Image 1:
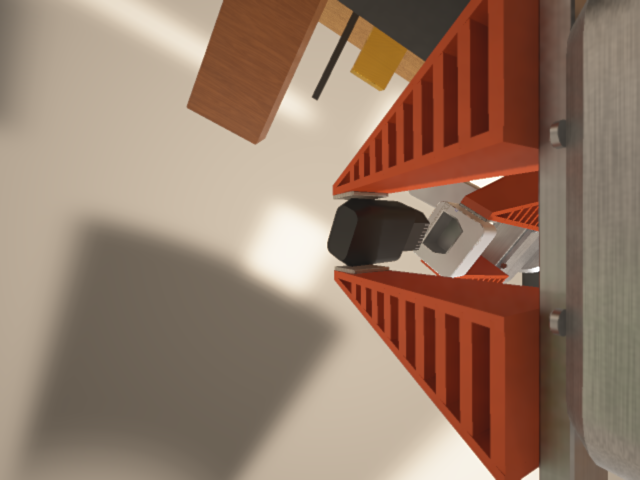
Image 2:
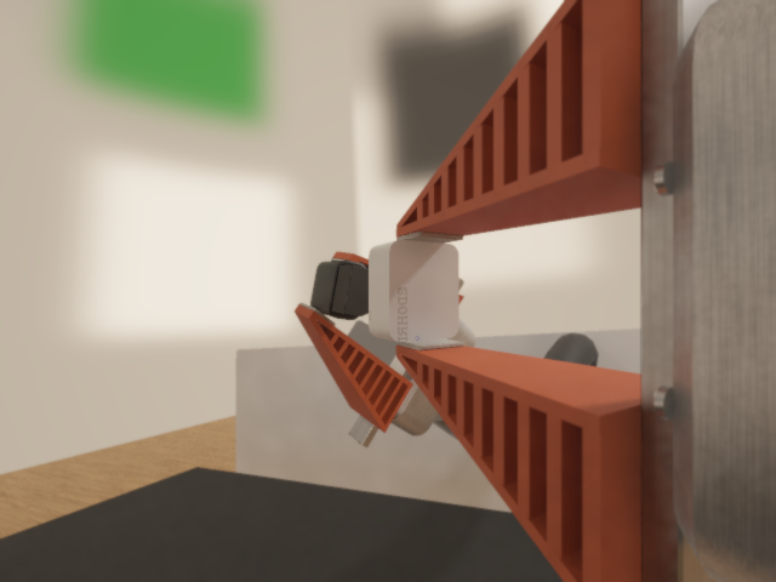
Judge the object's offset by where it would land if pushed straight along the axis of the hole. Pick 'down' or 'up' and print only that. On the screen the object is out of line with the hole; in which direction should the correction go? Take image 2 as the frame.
down
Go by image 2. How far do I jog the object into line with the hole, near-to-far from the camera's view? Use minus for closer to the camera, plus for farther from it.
+5 mm
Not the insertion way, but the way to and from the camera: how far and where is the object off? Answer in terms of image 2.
5 mm too close to the camera
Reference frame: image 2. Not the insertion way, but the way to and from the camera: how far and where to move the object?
5 mm farther from the camera
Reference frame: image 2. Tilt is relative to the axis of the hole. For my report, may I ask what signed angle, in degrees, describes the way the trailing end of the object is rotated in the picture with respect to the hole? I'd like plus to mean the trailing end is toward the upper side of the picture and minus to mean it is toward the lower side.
+3°
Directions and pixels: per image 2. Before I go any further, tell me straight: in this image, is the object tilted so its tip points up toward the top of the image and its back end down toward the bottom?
No
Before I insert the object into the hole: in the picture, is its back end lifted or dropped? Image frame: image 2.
Lifted
